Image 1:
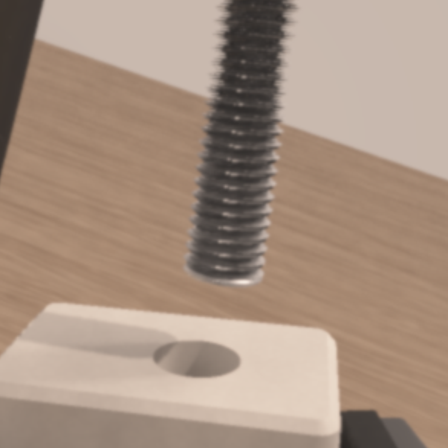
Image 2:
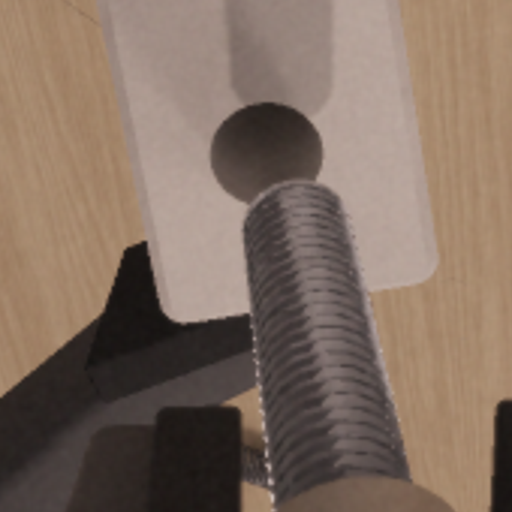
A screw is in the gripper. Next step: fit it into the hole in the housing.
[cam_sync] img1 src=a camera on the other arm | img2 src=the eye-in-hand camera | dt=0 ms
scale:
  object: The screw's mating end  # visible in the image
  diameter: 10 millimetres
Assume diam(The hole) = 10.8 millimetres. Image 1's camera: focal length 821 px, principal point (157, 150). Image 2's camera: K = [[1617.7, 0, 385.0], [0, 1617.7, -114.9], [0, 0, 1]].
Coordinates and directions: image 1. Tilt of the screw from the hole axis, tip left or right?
left

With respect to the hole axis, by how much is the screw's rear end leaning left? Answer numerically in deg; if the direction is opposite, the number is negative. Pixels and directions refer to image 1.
-4.8

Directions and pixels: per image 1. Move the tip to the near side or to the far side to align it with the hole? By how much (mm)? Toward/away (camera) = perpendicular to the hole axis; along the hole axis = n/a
2 mm to the near side

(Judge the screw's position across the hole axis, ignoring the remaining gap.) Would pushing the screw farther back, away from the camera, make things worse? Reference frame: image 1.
Yes

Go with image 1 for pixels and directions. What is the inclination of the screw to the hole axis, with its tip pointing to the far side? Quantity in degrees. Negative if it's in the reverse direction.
-2.7

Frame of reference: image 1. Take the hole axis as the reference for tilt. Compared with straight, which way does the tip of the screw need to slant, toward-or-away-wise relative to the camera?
Away from the camera
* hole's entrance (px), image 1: (196, 358)
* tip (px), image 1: (222, 275)
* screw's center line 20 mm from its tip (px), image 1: (243, 113)
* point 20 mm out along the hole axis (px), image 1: (203, 199)
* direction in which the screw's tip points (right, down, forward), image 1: [-0.12, 0.98, 0.14]
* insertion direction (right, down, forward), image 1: [-0.03, 0.98, 0.18]
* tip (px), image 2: (295, 224)
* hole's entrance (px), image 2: (266, 155)
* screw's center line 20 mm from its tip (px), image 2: (319, 361)
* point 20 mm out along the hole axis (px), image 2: (268, 259)
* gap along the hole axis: 10 mm
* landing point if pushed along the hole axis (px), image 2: (293, 174)
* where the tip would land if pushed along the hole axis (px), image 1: (218, 353)
